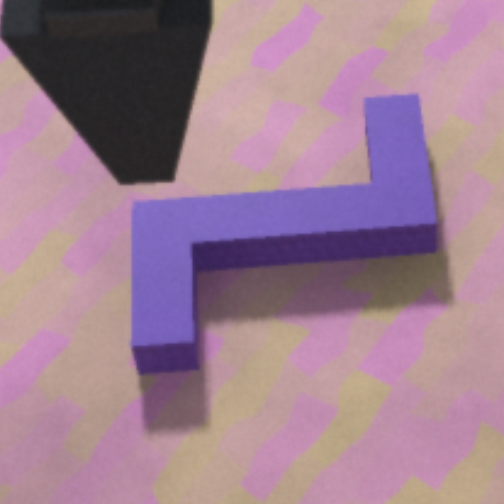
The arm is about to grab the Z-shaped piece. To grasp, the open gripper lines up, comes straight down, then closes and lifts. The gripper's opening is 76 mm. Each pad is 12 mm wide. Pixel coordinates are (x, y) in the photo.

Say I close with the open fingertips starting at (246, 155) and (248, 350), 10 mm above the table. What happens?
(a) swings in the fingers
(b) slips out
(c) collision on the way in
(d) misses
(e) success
e
